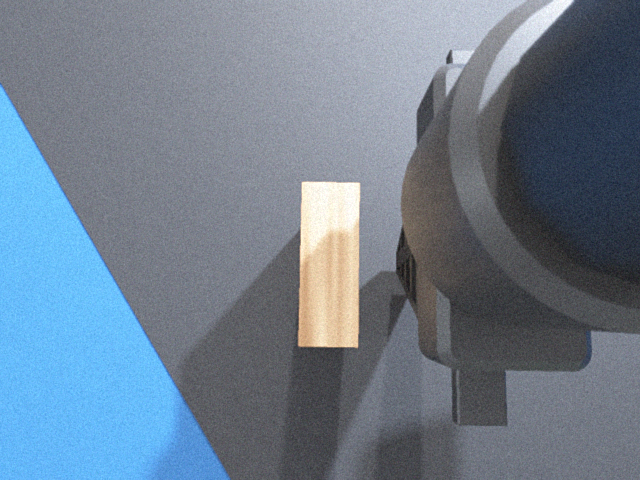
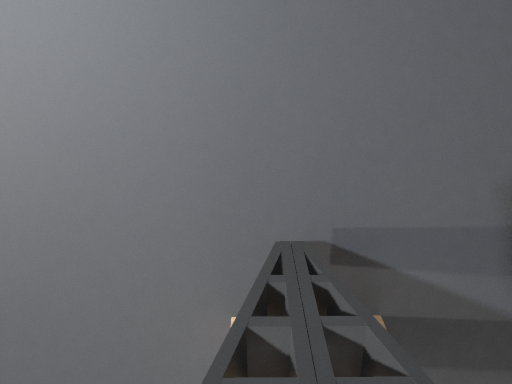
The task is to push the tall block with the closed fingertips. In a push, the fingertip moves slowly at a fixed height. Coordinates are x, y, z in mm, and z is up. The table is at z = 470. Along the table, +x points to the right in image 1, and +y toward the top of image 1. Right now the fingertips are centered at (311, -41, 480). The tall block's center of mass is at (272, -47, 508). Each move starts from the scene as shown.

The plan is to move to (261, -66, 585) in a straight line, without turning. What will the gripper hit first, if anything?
The tall block

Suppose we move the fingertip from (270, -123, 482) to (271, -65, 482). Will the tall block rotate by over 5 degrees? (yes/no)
no

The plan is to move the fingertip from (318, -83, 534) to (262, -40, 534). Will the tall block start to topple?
Yes.

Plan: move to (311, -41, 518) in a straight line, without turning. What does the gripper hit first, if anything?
Nothing

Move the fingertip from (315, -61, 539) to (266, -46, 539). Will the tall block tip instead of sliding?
Yes

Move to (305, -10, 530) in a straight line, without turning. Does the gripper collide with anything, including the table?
No
